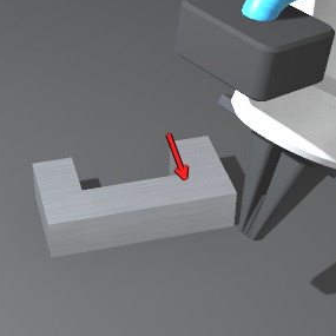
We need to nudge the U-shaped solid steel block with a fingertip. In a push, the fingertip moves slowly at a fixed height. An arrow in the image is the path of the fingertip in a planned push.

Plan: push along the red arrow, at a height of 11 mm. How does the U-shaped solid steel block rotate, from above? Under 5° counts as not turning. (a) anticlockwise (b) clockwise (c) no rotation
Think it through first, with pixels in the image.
The push goes from (168, 135) to (184, 177).
In the image, it goes mostly down.
The center of mass is at (134, 200).
The push's line passes right of the center of mass.
Pushing down, right of the center of mass, turns it clockwise.
Answer: b
